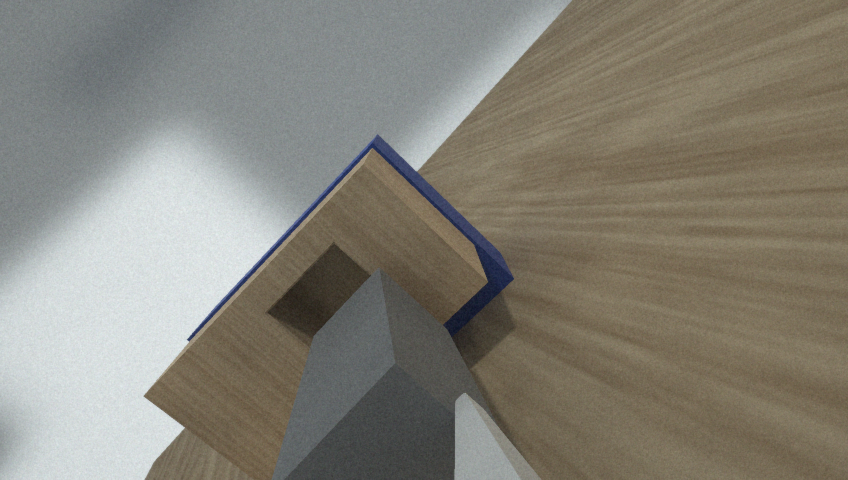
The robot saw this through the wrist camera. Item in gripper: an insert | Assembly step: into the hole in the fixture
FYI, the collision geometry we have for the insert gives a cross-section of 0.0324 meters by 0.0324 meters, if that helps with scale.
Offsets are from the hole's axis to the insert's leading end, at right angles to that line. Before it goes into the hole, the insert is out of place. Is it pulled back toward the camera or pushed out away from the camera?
Pushed out
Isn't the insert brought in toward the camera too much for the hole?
No
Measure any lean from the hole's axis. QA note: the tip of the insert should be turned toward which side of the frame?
Right
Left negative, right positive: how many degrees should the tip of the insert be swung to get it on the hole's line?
3°
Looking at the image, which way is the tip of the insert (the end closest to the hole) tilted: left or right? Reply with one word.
left
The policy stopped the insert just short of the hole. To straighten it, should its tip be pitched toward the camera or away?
Its tip should be pitched toward the camera.
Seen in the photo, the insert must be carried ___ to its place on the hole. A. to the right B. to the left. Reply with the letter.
B
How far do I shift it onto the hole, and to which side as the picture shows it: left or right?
16.1 mm to the left
